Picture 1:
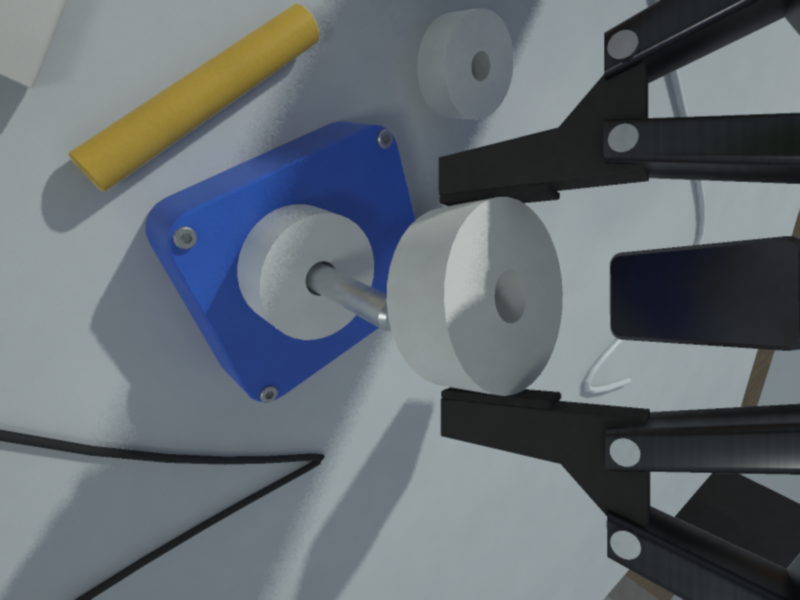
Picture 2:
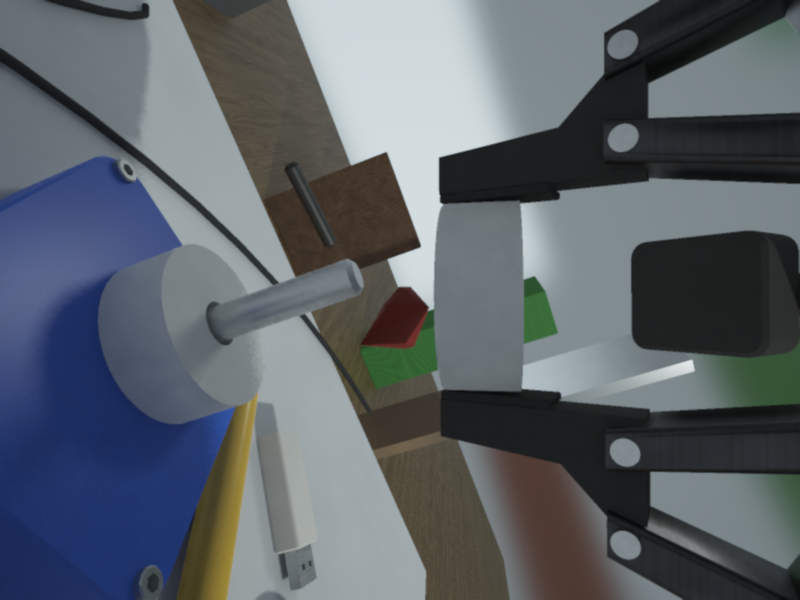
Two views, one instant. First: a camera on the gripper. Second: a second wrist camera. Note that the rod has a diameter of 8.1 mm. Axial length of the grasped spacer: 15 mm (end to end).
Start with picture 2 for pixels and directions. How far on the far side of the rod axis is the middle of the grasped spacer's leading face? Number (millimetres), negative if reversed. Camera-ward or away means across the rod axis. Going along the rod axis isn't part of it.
-1.0
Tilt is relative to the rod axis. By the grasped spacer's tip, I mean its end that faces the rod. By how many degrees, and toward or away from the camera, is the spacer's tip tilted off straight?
2 degrees, away from the camera.
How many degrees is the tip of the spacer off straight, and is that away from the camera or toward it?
2°, away from the camera
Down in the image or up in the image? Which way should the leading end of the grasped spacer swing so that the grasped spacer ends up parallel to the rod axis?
down
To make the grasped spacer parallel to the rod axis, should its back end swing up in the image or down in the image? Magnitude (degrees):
up, 18 deg
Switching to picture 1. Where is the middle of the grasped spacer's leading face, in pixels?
(452, 296)
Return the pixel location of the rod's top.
(394, 317)
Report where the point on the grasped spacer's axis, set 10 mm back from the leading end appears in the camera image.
(490, 296)
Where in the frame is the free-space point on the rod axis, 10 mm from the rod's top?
(422, 331)
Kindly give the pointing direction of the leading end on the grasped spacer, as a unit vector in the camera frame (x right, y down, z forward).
[-0.67, 0.00, 0.74]
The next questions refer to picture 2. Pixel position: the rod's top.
(358, 275)
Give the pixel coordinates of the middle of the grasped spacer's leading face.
(445, 296)
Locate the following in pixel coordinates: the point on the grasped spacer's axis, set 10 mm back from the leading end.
(494, 296)
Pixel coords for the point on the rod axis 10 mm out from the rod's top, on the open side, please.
(402, 259)
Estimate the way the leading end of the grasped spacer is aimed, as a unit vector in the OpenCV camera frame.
[-0.98, 0.01, 0.19]
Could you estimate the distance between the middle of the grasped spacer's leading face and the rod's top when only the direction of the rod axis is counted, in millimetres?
16.1 mm
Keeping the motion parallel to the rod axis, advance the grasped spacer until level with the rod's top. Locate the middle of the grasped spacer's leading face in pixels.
(372, 320)
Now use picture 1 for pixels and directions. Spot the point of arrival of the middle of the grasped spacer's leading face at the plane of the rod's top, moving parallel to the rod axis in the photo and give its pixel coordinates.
(404, 276)
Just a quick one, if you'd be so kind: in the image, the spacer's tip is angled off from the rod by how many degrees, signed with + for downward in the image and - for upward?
+17°
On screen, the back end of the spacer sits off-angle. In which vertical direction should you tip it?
Down
